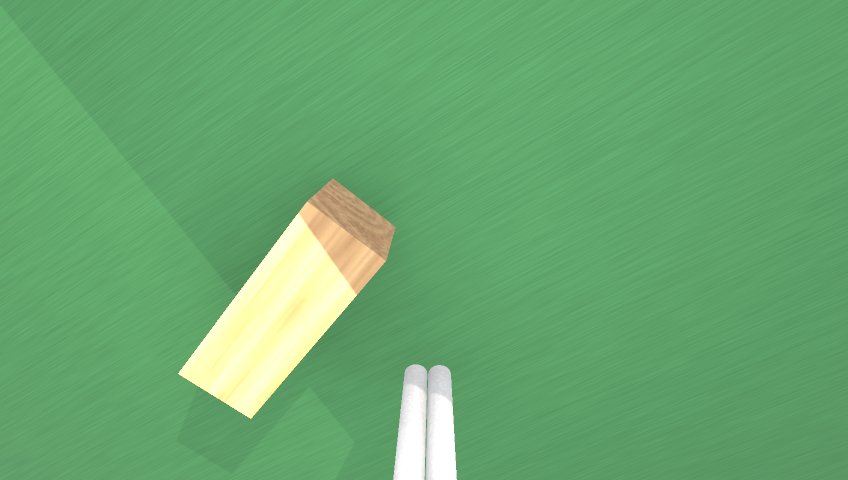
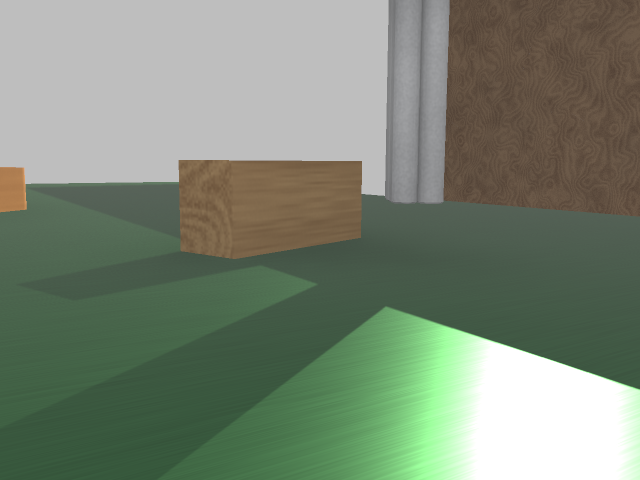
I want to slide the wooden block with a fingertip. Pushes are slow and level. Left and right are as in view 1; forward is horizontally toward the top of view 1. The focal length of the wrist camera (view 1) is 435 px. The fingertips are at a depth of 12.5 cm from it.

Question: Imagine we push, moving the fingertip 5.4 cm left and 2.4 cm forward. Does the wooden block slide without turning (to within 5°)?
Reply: No

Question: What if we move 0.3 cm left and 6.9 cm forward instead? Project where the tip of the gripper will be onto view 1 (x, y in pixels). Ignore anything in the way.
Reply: (417, 151)

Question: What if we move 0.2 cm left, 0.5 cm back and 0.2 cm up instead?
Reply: (421, 412)

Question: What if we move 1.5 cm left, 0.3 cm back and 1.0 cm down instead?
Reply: (380, 381)
